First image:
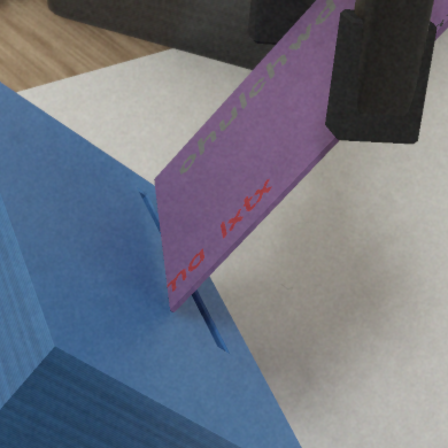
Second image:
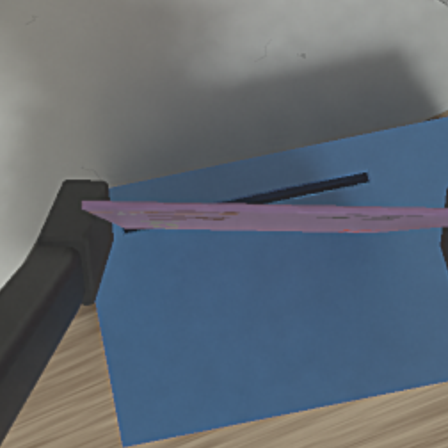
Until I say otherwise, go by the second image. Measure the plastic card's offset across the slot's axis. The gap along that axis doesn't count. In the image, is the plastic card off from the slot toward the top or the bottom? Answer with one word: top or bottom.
bottom

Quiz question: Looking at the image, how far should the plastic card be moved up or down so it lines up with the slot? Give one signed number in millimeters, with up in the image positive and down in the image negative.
+5.7 mm

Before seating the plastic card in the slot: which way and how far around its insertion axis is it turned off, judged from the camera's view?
clockwise 13°

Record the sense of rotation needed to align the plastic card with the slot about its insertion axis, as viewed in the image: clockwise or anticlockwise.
anticlockwise

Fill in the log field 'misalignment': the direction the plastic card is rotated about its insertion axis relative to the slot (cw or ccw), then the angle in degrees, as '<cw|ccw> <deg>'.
cw 13

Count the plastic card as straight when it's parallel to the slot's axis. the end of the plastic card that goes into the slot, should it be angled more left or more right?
right
